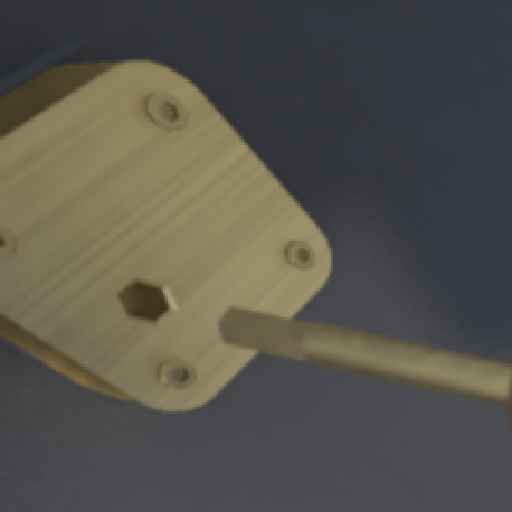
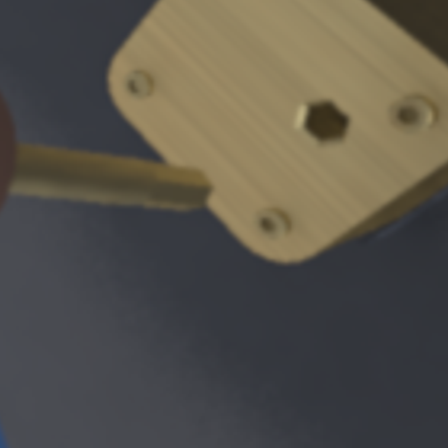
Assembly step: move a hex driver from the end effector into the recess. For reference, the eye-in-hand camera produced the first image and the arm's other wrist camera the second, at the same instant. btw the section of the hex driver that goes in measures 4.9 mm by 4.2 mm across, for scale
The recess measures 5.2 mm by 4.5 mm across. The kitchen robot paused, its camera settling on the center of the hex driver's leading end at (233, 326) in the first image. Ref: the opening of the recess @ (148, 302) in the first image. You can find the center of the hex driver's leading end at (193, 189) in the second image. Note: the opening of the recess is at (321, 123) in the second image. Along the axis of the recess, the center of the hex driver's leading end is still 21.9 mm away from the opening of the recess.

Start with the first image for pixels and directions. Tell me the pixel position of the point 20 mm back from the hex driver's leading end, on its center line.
(403, 362)
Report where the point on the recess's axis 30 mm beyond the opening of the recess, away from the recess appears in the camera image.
(296, 332)
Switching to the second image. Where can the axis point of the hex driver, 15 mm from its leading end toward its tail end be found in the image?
(102, 178)
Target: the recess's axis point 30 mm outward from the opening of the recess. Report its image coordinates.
(133, 191)
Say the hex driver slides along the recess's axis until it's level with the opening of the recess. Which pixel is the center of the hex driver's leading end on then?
(326, 140)
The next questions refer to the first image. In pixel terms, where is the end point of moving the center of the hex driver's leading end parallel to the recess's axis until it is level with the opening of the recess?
(129, 304)
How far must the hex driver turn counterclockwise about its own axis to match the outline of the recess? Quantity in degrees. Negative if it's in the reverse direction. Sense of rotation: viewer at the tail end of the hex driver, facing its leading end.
2
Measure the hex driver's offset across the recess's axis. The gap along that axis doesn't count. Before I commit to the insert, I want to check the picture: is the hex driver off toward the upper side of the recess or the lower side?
It's off toward the lower side in the picture.
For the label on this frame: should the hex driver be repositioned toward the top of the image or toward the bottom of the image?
Top
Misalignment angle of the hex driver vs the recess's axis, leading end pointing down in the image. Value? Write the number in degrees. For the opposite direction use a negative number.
0
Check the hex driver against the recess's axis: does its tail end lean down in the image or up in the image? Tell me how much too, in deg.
0°
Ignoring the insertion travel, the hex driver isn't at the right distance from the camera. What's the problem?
It's too close to the camera.
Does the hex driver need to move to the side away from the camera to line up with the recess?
Yes
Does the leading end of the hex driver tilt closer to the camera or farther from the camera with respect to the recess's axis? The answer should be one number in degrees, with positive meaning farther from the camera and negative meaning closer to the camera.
-21
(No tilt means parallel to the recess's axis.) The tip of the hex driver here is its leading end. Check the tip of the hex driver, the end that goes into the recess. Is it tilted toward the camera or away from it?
Toward the camera
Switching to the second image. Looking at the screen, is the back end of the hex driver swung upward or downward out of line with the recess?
upward
